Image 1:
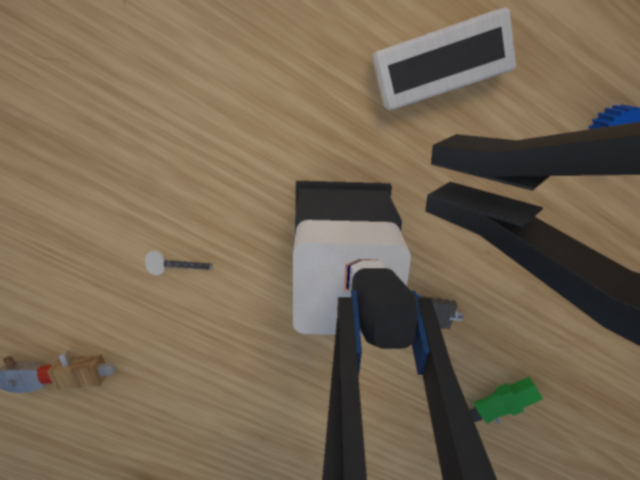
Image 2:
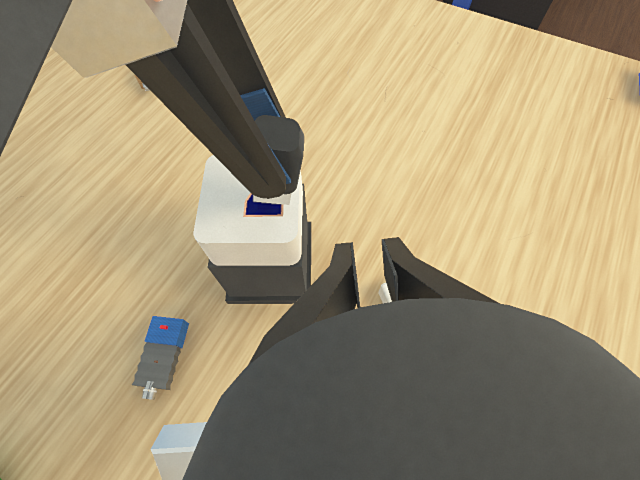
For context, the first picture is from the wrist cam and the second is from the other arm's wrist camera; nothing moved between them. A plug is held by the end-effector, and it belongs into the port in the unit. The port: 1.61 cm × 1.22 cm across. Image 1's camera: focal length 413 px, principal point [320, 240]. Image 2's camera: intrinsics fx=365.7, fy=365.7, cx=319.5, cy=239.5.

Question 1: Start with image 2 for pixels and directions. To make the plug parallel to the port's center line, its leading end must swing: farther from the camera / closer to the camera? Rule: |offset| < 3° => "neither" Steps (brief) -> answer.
Leading end at [272, 191]
30 mm back along its center line: [275, 153]
If it were straight, that would be at [262, 144]
The difference has a component of 10.6 px closer to the camera
At about 2.16 px/mm, that's 10.6 / 2.16 = 4.9 mm
Its back end leans asin(4.9 / 30) = 9° that way, so its leading end points farther from the camera
So: Closer
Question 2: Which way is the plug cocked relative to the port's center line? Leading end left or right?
Left
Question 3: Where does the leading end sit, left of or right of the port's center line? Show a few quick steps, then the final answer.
Leading end at [272, 191], port at [264, 203]
Gap along the axis ≈ 9.5 mm
Pushed straight in, it lands at [275, 203]
Its miss has a component of 10.8 px right
Scale that way ≈ 2.2 px/mm
Offset = 10.8 / 2.2 = 4.9 mm
So: Right
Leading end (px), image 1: [363, 278]
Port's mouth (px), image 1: [360, 277]
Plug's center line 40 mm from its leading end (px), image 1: [393, 323]
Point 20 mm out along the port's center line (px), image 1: [365, 303]
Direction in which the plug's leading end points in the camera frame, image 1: [-0.13, -0.26, 0.96]
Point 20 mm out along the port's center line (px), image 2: [256, 177]
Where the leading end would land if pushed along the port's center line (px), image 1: [361, 267]
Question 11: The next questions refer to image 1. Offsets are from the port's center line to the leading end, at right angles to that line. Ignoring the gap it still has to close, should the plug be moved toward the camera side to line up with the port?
No
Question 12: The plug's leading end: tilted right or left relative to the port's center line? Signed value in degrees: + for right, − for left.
-9
